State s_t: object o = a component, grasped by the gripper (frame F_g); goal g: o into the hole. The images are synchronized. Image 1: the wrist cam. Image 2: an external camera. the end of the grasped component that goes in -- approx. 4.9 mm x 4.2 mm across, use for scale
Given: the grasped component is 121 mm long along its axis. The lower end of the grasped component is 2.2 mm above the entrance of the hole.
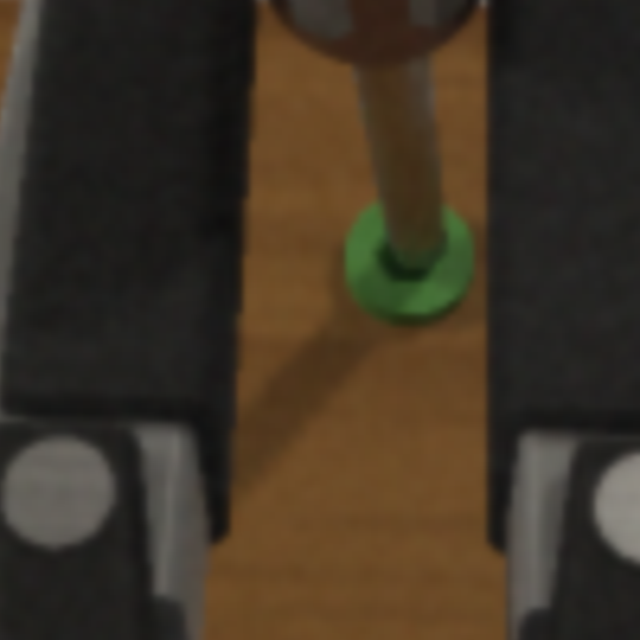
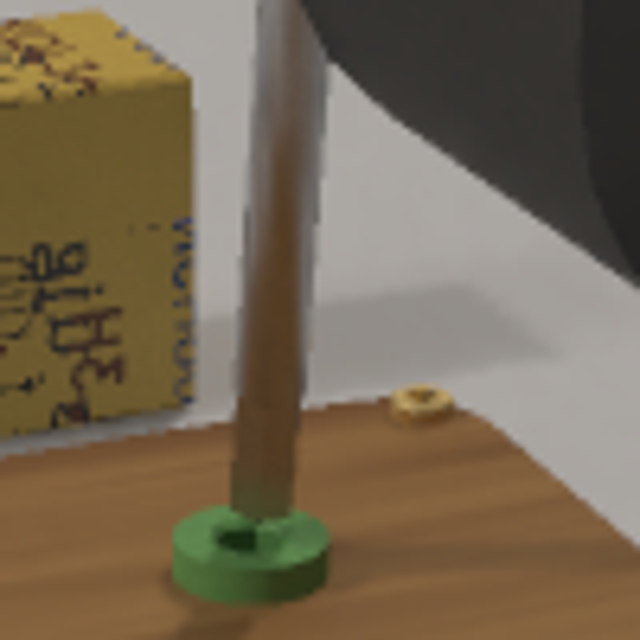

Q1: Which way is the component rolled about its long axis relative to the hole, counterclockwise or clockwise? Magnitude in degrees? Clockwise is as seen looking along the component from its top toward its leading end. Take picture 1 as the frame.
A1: Hard to tell from this view: somewhere between 10 degrees clockwise and 18 degrees counterclockwise. A closer look or another angle would help.
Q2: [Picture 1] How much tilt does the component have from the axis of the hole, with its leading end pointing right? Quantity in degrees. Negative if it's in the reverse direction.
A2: 2
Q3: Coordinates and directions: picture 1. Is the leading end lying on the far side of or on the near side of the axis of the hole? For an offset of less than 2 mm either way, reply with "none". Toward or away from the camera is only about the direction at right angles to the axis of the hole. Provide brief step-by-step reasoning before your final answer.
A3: Picture 1: leading end at (418, 244), hole at (409, 253)
Picture 2: leading end at (261, 505), hole at (251, 535)
Let g be the gap along the axis, d the offset away from picture 1's camera, and s the offset to the right in picture 1
s ≈ 0.7 mm
In picture 1 it looks 0.7 mm out along the axis: 0.4 g + 0.92 d = 0.7
In picture 2 it looks 2.1 mm out along the axis: 0.91 g + 0.39 d + 0.15 s = 2.1
Solving: g = 2.3 mm, d = -0.2 mm
Answer: none
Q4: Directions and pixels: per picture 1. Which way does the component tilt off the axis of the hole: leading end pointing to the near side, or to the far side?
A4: far side
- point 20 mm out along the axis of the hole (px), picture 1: (413, 148)
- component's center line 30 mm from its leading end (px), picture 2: (287, 136)
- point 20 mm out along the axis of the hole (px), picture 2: (251, 263)
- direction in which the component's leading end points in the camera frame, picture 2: [-0.12, 0.76, 0.64]
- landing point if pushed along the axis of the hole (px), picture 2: (261, 535)
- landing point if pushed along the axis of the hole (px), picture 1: (417, 255)
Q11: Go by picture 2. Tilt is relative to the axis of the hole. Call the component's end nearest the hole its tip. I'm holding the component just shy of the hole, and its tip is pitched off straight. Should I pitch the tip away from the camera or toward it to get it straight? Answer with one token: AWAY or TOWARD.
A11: TOWARD
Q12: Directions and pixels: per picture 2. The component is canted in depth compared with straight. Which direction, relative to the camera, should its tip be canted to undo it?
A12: Toward the camera
